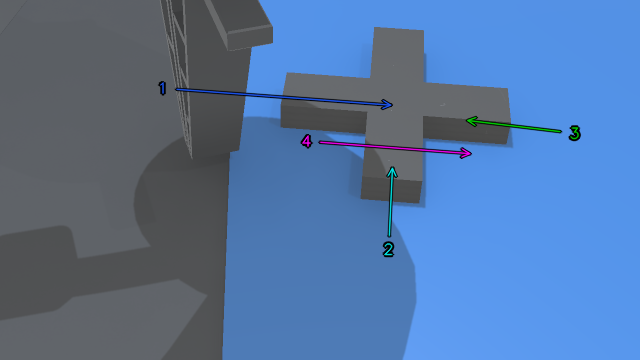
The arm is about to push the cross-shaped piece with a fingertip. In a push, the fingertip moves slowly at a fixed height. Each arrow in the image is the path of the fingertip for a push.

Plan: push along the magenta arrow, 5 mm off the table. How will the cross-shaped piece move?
It slides, and turns counterclockwise by about 45° (seen from above).

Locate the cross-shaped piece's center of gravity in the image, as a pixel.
(394, 107)
